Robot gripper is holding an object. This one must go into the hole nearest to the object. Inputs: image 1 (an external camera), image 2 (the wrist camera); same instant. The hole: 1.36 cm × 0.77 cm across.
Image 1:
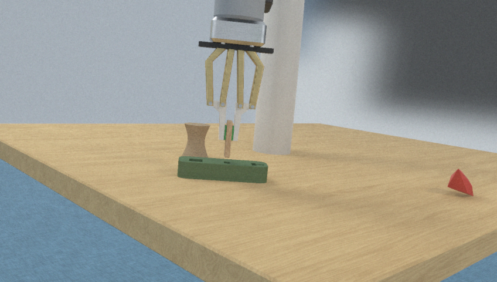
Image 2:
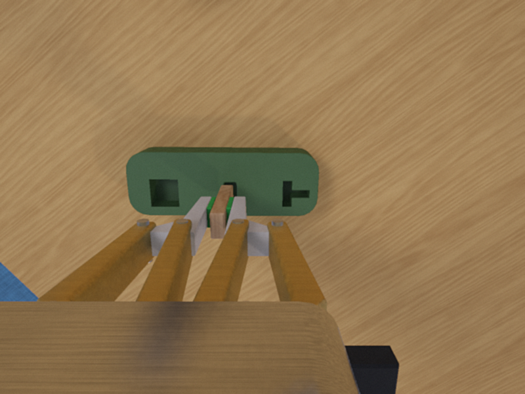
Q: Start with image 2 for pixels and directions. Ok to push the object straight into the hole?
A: No. Shift the object 1.2 mm right and 0.6 mm to the far side. Then push it straight in.

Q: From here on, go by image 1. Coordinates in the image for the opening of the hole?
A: x=227, y=162

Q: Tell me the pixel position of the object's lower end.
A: x=226, y=156

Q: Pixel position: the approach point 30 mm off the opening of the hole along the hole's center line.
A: x=229, y=138

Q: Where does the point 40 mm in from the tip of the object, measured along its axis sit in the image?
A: x=229, y=124

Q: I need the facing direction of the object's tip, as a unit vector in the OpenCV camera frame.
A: [-0.09, 0.98, 0.16]

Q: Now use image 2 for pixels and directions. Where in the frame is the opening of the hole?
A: x=230, y=193

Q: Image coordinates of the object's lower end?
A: x=227, y=195

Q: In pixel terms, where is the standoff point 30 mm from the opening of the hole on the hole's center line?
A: x=225, y=210

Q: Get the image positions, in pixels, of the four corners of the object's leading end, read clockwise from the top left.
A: x=222, y=186, x=231, y=186, x=232, y=204, x=223, y=204

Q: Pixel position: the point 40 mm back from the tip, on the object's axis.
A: x=218, y=222

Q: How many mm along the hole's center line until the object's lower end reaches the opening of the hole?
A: 7.0 mm

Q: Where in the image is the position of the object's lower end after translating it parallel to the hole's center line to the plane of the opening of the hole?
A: x=228, y=192

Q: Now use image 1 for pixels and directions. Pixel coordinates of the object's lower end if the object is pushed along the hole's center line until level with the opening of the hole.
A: x=226, y=162

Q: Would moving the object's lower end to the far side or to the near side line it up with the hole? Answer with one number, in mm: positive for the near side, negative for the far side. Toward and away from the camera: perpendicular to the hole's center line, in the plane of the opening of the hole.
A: 0.9
